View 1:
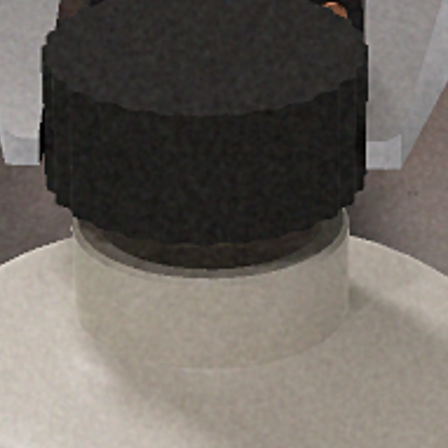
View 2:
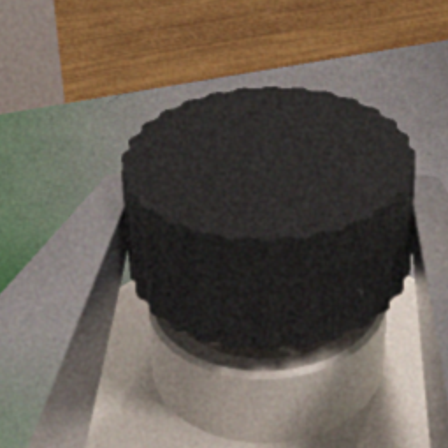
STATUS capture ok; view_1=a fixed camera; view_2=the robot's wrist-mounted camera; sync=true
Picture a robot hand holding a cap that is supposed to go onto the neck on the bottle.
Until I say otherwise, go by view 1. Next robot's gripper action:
Shift the cap 0.6 mm right. Then slide it straight on.
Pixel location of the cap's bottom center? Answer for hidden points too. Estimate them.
[205, 172]
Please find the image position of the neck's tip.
[210, 216]
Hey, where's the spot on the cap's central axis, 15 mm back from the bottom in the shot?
[204, 72]
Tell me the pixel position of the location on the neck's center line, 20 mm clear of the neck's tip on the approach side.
[209, 84]
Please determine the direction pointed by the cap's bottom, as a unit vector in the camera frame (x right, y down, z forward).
[0.01, 0.93, 0.38]
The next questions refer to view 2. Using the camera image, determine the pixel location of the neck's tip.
[267, 291]
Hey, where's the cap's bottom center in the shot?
[271, 255]
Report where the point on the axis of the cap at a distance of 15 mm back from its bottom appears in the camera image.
[269, 174]
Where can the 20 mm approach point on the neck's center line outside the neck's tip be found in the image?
[265, 185]
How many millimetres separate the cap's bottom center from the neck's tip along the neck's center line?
6.9 mm
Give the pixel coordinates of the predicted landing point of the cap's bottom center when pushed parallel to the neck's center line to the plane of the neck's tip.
[271, 290]
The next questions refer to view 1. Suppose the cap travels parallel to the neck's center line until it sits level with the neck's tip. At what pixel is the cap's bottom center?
[206, 217]
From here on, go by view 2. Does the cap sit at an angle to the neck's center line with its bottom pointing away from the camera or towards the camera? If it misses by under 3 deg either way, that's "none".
none
